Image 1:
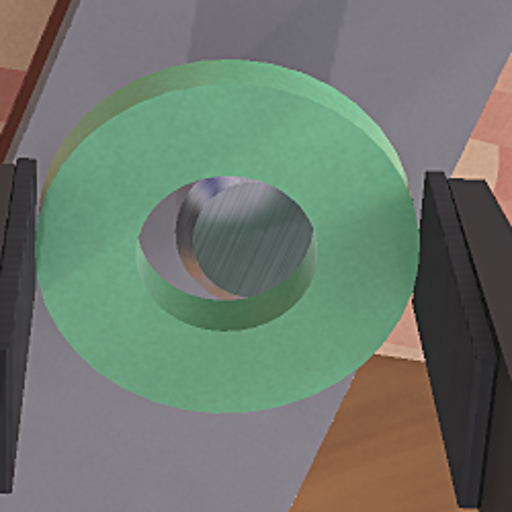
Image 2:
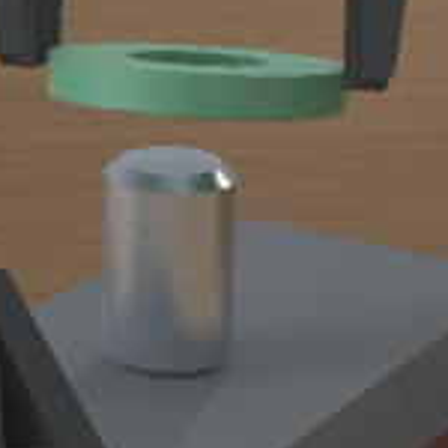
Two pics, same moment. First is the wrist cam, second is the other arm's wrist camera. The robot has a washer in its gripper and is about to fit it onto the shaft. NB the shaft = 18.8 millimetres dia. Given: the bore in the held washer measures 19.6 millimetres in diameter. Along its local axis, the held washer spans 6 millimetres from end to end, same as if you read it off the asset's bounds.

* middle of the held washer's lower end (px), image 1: x=225, y=225
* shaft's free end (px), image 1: x=255, y=240
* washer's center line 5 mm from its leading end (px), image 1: x=226, y=250
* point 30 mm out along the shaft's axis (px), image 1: x=271, y=366
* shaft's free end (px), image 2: x=170, y=160
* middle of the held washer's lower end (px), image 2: x=195, y=101
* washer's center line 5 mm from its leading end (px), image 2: x=197, y=64
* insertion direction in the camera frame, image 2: [-0.01, 1.00, 0.09]
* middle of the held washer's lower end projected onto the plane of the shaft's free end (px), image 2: x=194, y=175
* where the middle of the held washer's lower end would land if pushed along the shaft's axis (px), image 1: x=221, y=187
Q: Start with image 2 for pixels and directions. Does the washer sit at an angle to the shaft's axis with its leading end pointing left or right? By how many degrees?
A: 1.0 deg left
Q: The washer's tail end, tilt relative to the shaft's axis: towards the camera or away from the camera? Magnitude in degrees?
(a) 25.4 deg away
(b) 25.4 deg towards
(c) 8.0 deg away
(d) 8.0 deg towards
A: c
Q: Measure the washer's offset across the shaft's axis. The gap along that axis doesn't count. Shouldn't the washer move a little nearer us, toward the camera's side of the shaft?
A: No
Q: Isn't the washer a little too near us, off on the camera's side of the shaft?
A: Yes
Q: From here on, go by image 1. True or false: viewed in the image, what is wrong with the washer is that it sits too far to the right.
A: False
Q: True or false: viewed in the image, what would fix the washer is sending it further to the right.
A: True
